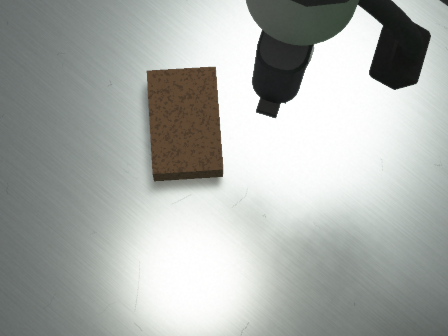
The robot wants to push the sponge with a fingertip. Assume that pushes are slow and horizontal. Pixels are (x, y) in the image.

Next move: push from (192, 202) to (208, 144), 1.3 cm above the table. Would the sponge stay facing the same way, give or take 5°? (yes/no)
no

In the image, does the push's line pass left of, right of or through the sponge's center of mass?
Right of it

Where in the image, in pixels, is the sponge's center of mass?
(184, 123)

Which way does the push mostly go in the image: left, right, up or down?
up
